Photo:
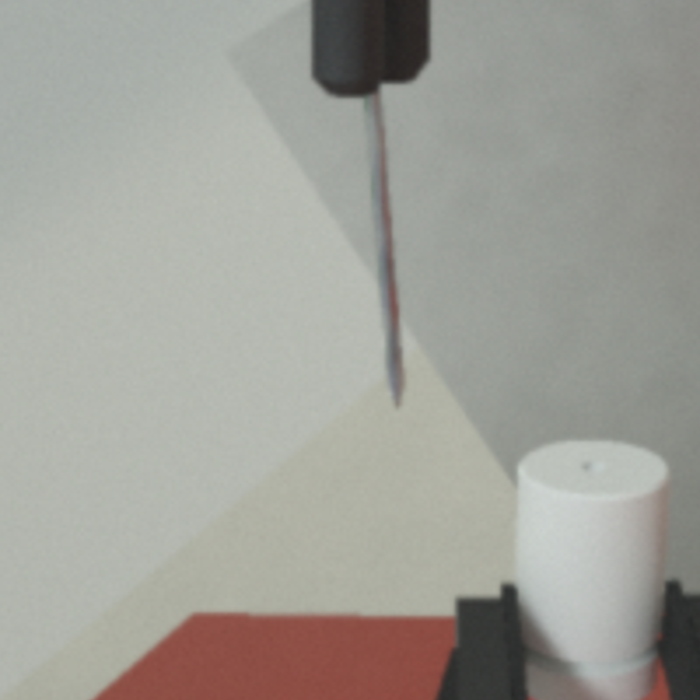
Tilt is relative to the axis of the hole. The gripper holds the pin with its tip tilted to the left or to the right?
The tip is tilted to the right.
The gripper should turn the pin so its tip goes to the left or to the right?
So the tip goes to the left.
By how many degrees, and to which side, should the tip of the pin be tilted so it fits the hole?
5° to the left
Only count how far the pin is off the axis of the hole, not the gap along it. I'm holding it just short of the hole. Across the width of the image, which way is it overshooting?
To the left.
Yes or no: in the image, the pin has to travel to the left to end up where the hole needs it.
No
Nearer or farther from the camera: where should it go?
nearer
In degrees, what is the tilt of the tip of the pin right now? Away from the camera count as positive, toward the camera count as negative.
-3°
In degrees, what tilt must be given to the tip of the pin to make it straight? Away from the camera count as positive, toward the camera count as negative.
+3°
